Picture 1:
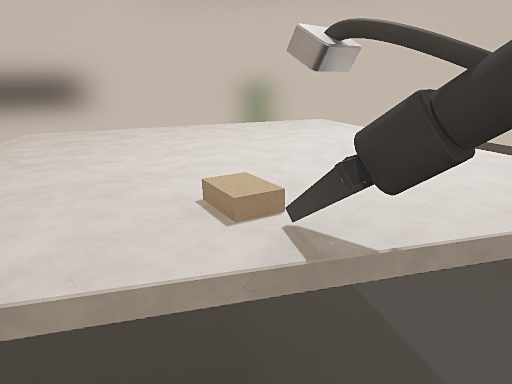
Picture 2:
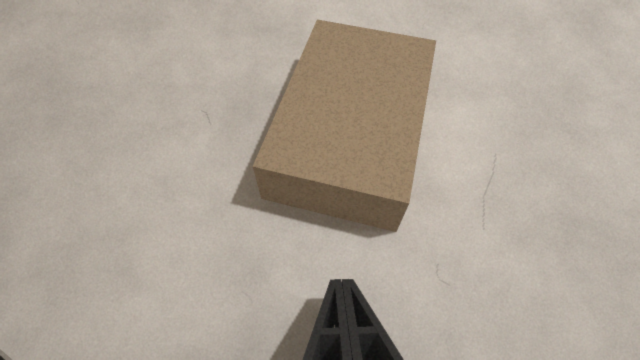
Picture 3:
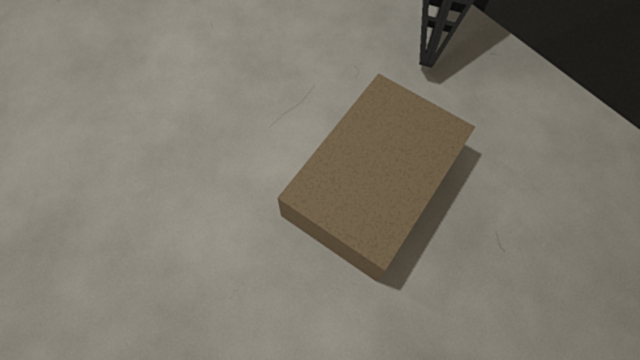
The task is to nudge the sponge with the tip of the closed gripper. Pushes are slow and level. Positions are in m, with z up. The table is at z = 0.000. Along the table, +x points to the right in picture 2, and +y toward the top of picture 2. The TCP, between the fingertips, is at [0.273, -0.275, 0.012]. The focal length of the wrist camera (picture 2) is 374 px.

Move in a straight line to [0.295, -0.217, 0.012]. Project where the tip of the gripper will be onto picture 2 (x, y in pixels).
[385, 168]

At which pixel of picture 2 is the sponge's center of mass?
[353, 115]

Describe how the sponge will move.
It slides, and turns counterclockwise by about 15° (seen from above).
